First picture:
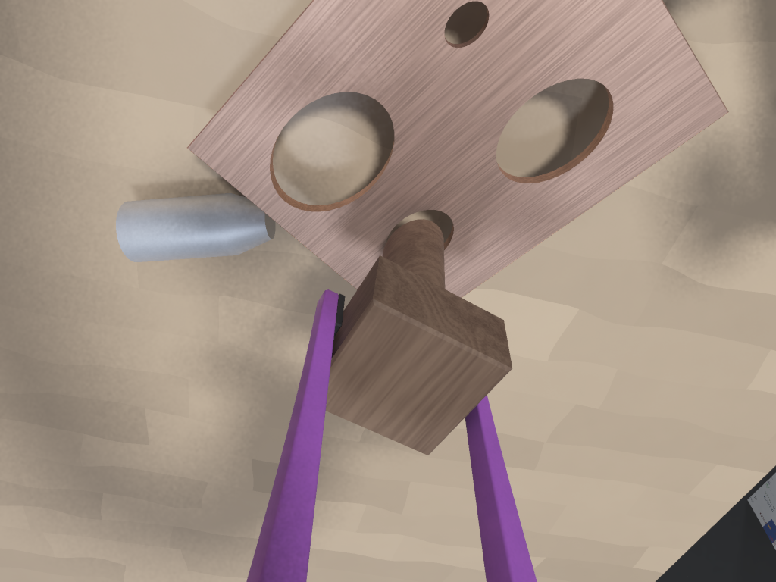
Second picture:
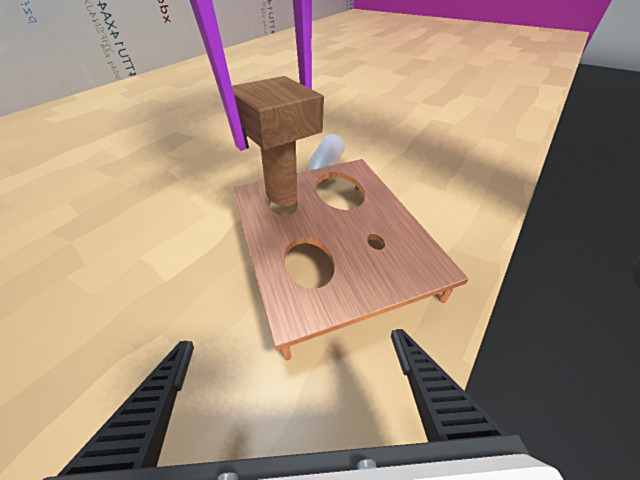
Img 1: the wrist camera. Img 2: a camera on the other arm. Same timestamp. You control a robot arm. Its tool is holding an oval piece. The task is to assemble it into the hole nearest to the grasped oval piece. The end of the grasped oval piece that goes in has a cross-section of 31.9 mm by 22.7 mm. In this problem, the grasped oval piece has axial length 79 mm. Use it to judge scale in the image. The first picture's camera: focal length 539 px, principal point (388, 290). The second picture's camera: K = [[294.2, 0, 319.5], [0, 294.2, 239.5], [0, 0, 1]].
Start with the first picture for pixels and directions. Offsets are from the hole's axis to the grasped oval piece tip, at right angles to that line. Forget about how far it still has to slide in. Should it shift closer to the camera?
Yes

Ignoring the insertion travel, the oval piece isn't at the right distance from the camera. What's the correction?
Bring it closer to the camera.

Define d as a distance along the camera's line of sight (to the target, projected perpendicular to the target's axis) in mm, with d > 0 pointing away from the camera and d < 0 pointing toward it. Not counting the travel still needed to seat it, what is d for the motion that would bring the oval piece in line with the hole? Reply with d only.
-2.2

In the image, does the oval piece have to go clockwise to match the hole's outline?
Yes.

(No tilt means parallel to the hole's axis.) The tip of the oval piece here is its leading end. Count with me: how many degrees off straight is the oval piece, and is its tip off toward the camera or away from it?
2 degrees, away from the camera.

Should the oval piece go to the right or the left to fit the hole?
It should go to the right.

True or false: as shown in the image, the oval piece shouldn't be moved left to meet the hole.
True

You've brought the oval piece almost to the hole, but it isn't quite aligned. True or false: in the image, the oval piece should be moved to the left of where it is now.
False

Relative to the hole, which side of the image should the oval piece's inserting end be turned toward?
Left

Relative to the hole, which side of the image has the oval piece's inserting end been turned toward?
Right
